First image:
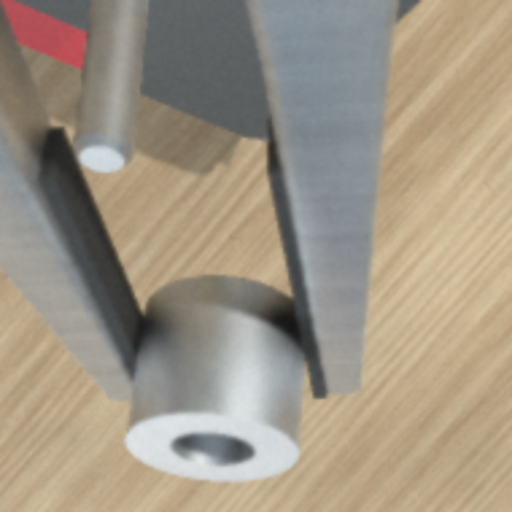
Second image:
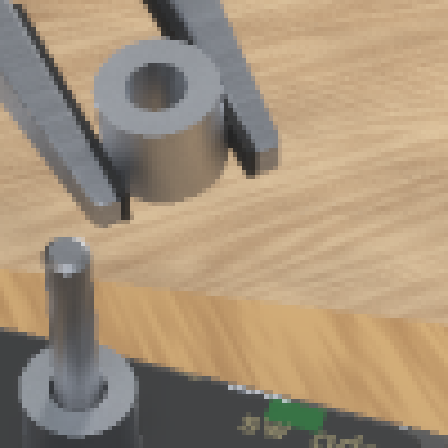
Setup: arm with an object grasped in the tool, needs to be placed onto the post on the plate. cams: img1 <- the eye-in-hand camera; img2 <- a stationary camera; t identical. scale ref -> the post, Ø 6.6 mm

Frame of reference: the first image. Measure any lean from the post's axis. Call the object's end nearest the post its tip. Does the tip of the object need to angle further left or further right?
Further left
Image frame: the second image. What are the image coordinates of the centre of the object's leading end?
(165, 156)
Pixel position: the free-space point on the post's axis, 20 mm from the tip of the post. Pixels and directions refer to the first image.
(82, 323)
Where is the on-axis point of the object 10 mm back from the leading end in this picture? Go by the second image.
(159, 109)
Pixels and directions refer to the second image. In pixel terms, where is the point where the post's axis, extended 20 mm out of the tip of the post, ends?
(59, 162)
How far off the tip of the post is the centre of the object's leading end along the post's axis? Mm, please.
18 mm
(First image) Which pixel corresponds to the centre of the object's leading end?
(226, 316)
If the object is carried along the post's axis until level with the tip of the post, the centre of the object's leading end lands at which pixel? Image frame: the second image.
(170, 236)
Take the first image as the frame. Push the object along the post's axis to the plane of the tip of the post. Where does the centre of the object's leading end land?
(234, 171)
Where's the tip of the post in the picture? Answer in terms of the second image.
(66, 251)
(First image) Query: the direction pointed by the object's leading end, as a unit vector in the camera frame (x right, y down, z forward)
[0.04, -0.87, 0.49]
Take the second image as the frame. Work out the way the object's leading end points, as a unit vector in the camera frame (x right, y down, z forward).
[0.22, 0.65, 0.73]
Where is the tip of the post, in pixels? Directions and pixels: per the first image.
(101, 159)
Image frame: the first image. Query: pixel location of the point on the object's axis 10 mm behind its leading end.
(217, 404)
